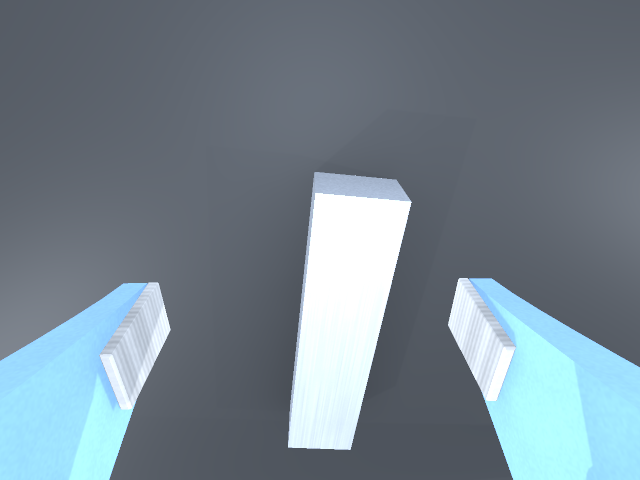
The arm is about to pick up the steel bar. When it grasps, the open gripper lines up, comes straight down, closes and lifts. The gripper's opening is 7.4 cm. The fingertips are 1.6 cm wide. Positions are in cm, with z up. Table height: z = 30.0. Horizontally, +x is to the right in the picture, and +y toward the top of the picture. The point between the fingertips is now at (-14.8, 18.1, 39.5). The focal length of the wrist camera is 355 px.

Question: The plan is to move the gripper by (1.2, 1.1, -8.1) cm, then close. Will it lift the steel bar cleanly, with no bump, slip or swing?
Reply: No
